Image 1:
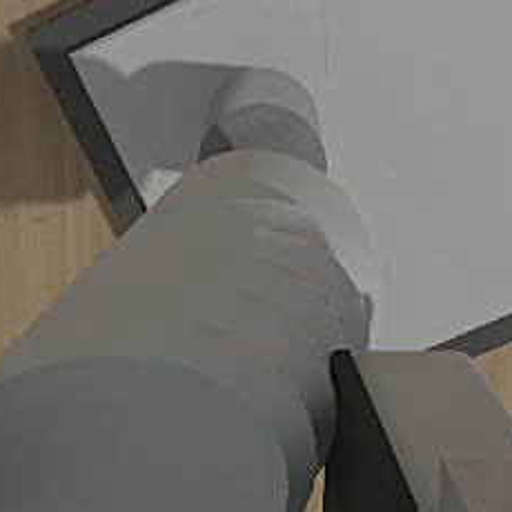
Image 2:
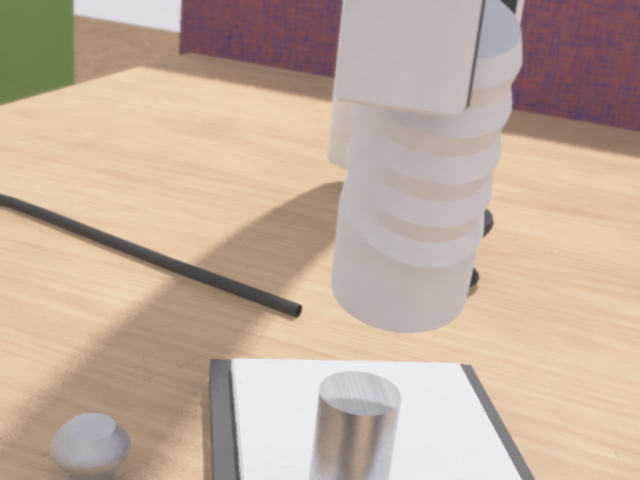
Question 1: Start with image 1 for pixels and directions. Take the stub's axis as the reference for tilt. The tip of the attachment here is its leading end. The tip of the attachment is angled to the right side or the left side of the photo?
It is angled to the right side.
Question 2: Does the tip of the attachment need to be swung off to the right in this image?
No.
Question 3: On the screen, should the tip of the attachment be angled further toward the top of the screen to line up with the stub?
No
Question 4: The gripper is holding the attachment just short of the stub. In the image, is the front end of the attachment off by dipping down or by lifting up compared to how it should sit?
up
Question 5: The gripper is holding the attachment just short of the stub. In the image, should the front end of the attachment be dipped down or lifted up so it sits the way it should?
down
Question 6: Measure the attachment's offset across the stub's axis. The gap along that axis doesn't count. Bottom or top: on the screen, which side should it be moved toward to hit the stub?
top
